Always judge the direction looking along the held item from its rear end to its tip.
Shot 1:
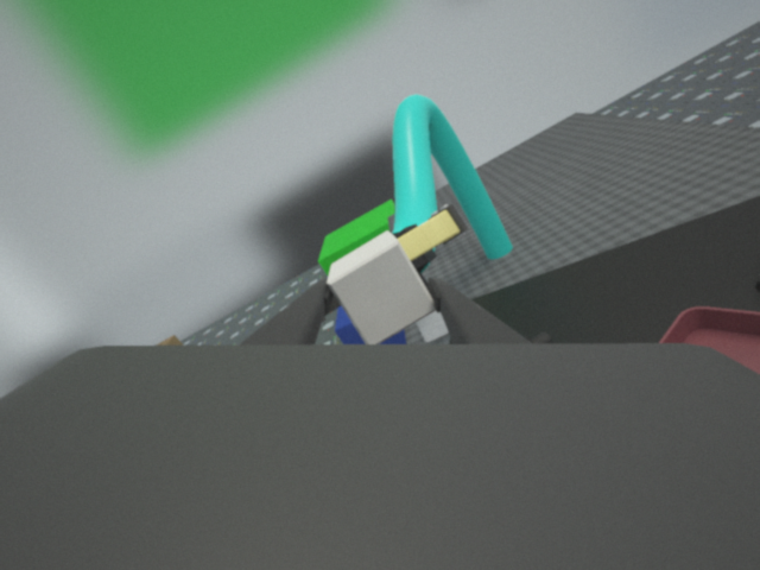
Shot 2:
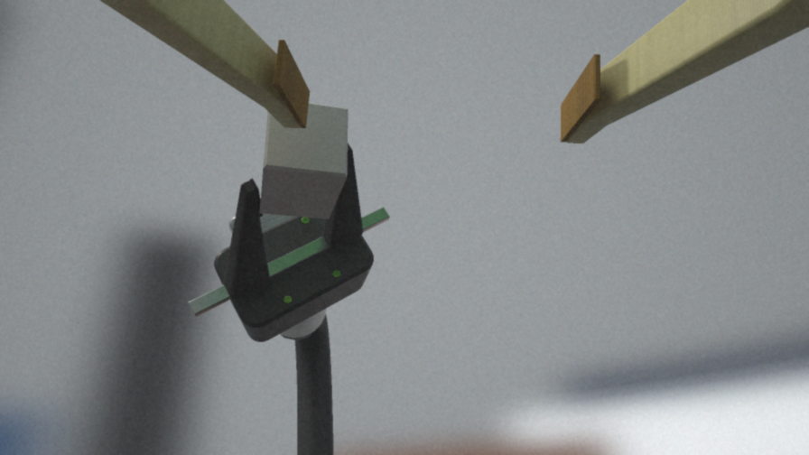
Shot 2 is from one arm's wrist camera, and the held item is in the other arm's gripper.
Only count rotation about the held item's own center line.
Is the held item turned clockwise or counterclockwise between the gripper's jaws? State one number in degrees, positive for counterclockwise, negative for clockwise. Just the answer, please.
30.7
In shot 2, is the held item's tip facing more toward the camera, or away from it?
Toward
